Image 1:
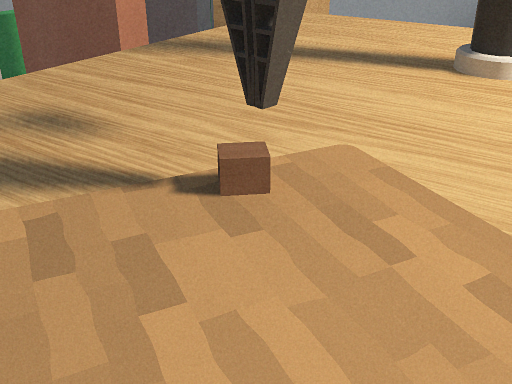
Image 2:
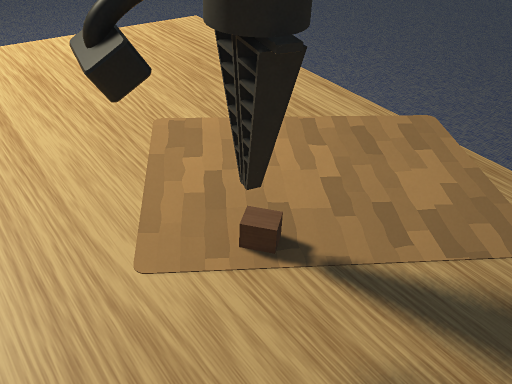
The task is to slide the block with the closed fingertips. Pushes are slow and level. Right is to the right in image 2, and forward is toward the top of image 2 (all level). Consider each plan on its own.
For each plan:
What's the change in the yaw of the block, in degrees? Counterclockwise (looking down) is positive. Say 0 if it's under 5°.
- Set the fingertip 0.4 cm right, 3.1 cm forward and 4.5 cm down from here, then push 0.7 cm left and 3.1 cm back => 49
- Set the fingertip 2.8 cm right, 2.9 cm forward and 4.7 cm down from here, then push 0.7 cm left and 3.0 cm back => -42
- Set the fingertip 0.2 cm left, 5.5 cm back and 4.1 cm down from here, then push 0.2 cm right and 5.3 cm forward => -52
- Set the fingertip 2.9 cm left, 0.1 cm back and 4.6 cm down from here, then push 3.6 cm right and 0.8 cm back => 38
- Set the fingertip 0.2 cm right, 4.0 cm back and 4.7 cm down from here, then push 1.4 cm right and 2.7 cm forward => 38
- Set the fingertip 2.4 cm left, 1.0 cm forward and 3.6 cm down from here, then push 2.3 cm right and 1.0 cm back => 0
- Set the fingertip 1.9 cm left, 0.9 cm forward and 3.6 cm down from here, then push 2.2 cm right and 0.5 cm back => -22
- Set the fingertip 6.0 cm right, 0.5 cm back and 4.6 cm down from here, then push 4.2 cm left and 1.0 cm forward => 38
